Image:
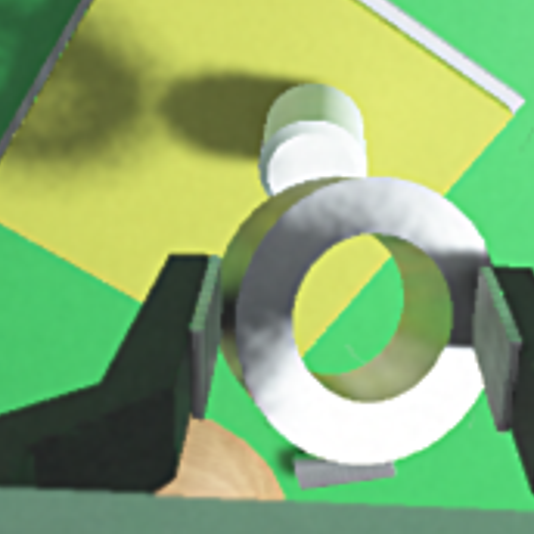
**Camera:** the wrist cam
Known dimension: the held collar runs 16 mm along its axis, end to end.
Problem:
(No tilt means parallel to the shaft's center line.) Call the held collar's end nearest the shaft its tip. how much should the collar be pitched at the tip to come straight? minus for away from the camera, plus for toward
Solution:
+26.5°

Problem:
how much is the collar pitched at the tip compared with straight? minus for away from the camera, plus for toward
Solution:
-26.5°

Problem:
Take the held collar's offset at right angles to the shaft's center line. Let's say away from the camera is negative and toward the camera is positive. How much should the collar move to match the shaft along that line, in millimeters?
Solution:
+2.9 mm

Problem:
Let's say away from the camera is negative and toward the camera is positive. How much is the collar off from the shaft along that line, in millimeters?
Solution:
-2.9 mm

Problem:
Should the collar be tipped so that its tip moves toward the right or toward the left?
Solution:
Its tip should move toward the right.

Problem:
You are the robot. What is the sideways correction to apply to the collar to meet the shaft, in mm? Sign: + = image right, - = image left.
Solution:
-4.3 mm

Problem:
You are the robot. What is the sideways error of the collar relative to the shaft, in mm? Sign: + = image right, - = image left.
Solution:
+4.3 mm
